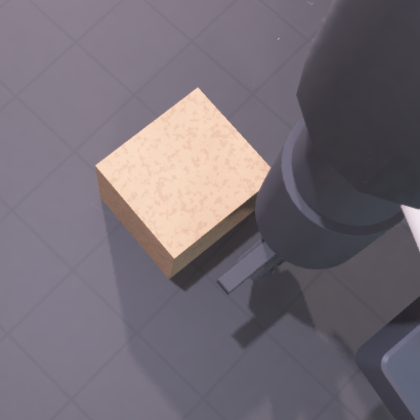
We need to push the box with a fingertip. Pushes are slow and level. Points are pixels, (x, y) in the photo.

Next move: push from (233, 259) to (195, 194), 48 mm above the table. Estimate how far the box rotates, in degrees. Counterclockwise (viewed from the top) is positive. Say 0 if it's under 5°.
0
